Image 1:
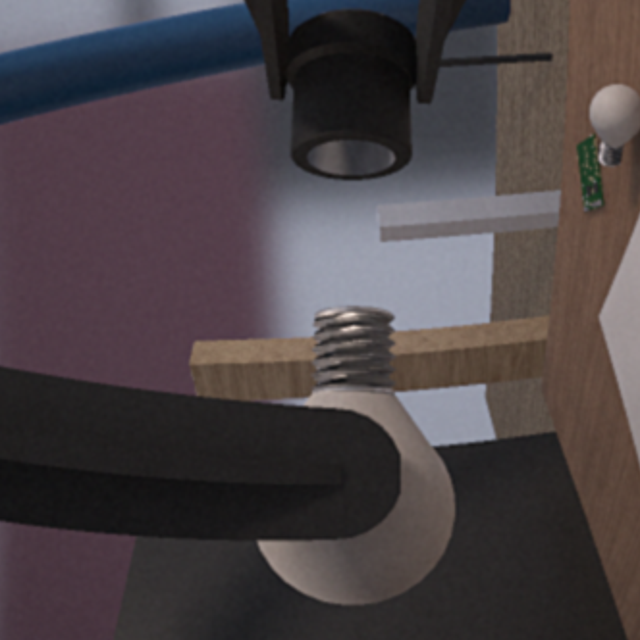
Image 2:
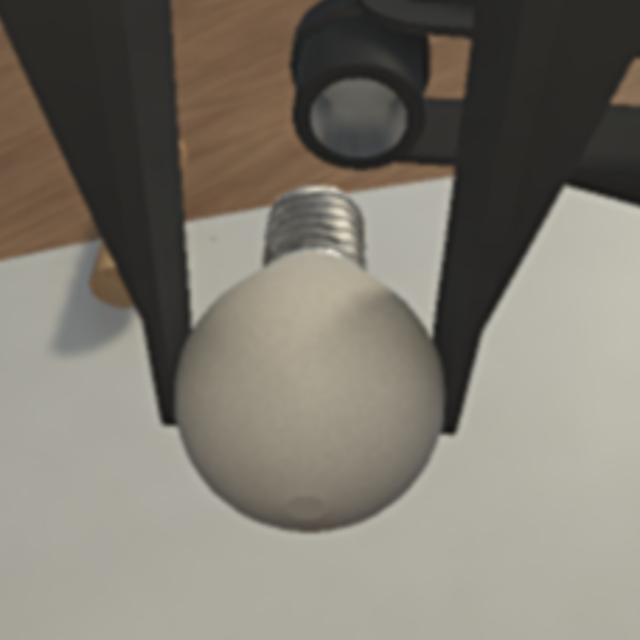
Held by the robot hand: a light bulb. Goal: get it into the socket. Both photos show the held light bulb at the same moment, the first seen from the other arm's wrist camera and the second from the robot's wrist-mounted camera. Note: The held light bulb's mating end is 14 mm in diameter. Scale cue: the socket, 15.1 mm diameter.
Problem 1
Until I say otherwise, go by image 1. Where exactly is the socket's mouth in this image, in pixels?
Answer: (351, 158)

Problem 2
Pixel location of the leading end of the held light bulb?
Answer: (354, 314)

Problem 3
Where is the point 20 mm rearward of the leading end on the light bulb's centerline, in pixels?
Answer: (353, 432)

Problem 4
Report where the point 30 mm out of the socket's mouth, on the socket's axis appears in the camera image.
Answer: (349, 330)

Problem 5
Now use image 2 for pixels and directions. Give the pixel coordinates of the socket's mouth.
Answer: (358, 119)

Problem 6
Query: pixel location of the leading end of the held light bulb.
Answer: (315, 222)

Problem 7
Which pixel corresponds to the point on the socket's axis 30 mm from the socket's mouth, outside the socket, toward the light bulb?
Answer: (353, 239)

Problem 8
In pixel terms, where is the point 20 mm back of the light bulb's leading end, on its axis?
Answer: (312, 323)

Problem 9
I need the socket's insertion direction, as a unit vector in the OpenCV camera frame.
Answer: [0.06, -0.80, 0.59]

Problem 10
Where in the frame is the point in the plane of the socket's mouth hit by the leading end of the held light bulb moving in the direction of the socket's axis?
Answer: (324, 119)

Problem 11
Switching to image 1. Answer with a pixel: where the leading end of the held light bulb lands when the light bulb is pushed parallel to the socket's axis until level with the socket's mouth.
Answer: (355, 170)

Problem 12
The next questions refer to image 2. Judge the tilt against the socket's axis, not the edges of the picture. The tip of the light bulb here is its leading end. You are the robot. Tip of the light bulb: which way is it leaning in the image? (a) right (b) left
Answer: b

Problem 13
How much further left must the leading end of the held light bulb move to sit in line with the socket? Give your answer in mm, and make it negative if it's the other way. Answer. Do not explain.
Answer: -5.4

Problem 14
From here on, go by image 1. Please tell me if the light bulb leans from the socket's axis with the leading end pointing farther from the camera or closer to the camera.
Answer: Farther

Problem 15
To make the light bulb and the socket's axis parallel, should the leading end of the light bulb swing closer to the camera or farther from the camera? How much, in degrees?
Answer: 2° closer
